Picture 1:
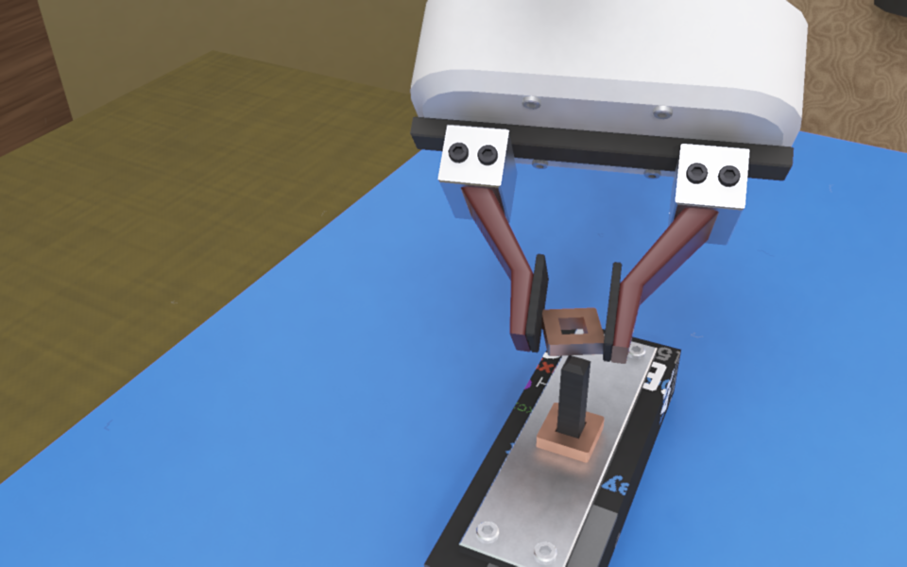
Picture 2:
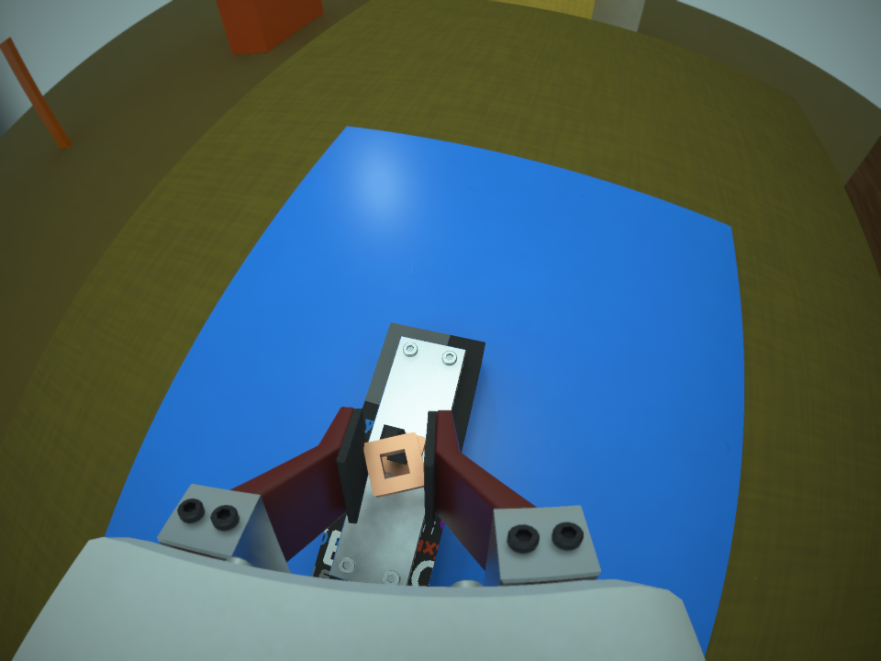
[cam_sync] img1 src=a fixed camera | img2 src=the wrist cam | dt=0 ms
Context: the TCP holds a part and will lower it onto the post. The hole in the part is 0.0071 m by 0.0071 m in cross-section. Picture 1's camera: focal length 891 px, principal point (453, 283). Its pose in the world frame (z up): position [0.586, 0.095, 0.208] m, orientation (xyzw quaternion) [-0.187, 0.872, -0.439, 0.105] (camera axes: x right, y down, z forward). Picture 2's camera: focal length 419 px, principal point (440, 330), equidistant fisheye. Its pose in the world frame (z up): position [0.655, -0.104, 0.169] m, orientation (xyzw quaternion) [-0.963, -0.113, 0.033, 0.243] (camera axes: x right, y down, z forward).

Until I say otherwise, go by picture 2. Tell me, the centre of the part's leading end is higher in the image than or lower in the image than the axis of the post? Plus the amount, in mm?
Lower, 9.1 mm
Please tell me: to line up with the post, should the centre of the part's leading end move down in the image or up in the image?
Up
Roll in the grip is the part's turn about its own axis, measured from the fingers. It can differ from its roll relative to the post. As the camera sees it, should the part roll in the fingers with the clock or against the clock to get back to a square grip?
with the clock
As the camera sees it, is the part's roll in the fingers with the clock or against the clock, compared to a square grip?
against the clock
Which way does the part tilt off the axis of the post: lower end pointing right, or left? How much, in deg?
0°
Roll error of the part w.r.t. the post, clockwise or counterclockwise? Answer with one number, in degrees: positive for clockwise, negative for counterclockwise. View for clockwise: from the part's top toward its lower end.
-28
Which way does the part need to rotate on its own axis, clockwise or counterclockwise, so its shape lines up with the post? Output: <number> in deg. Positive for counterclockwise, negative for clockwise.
-28
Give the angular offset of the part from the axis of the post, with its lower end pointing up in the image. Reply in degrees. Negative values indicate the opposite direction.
0
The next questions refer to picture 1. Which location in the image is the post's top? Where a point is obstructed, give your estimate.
(576, 361)
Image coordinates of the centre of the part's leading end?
(571, 337)
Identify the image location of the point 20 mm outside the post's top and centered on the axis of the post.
(581, 301)
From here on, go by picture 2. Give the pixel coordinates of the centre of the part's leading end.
(396, 466)
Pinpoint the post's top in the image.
(390, 435)
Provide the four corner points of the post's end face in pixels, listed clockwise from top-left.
(386, 428), (397, 431), (394, 442), (383, 439)
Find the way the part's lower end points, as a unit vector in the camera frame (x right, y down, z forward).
[0.02, 0.47, 0.88]
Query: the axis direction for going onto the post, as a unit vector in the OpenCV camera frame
[0.01, 0.48, 0.88]
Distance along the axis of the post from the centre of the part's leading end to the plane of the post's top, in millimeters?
0.2 mm
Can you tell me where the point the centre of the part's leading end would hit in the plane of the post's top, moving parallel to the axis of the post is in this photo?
(396, 466)
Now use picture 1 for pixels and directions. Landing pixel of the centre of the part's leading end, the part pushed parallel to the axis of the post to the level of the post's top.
(571, 338)
